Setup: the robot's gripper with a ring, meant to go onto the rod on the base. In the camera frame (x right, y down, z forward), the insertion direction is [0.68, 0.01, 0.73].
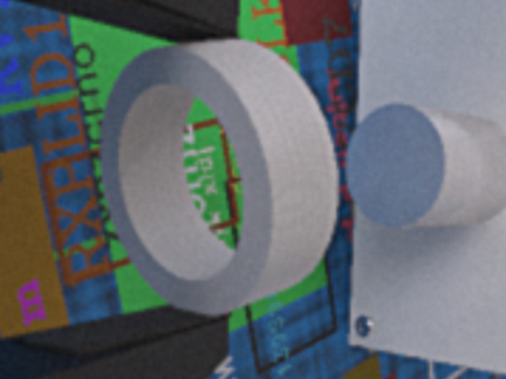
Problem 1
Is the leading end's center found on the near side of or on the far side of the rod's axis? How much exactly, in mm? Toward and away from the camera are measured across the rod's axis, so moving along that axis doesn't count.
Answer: near side, 0.4 mm
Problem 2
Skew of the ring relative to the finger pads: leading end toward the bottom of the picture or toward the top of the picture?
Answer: up
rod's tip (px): [393, 165]
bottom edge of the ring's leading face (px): [255, 289]
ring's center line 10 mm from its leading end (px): [192, 179]
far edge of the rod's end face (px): [345, 162]
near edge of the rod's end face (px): [445, 168]
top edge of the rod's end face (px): [396, 103]
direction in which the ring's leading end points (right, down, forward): [0.68, -0.20, 0.71]
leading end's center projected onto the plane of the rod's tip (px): [394, 174]
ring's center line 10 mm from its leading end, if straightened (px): [192, 165]
